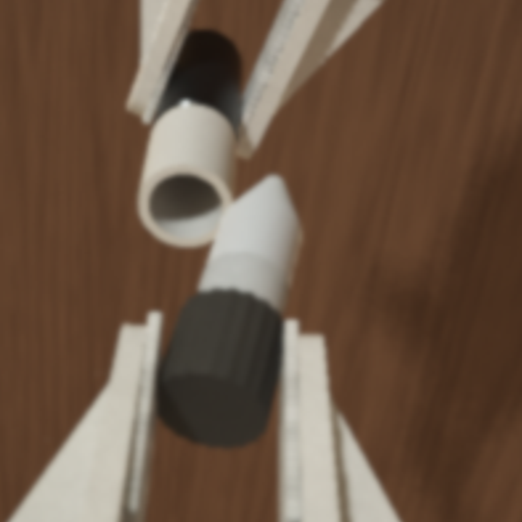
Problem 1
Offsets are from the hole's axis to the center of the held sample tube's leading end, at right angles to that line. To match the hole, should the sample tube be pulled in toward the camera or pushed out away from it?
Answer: Pushed out

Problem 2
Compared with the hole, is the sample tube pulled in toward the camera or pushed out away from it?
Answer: Pulled in

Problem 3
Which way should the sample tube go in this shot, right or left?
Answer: It should go left.

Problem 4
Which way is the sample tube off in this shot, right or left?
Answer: It's off to the right.

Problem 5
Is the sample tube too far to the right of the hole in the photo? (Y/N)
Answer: Y

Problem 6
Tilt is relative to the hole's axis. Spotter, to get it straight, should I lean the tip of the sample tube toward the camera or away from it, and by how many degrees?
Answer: Away from the camera, 9°

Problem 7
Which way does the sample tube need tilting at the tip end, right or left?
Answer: Left

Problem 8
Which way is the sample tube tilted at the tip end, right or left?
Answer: Right
